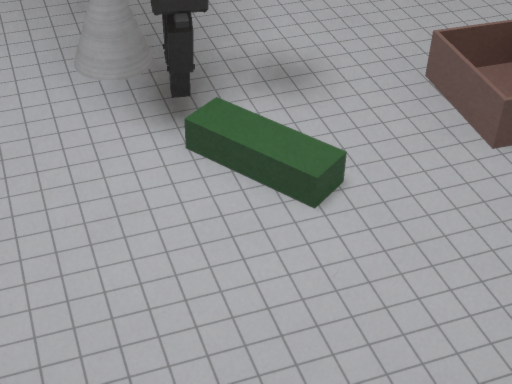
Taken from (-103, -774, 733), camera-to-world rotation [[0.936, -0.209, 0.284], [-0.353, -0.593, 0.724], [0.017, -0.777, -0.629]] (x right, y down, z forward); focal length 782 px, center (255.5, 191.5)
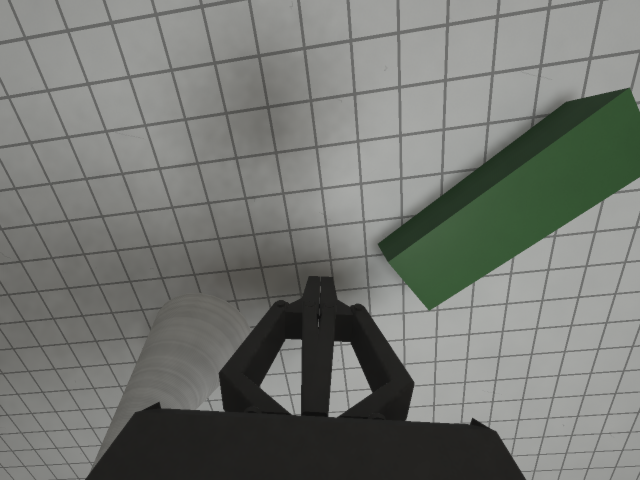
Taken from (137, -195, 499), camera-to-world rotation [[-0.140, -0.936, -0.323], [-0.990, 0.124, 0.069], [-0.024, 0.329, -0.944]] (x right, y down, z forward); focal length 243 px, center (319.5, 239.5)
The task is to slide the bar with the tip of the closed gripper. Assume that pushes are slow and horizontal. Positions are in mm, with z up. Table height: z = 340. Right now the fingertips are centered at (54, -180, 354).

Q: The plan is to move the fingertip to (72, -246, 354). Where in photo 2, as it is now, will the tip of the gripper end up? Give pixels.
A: (419, 251)

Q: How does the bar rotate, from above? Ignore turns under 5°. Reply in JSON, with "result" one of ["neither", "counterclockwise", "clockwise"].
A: {"result": "neither"}

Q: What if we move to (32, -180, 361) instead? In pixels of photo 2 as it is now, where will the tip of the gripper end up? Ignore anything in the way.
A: (324, 320)

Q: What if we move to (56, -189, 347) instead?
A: (332, 278)

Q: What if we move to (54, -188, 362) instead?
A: (332, 292)
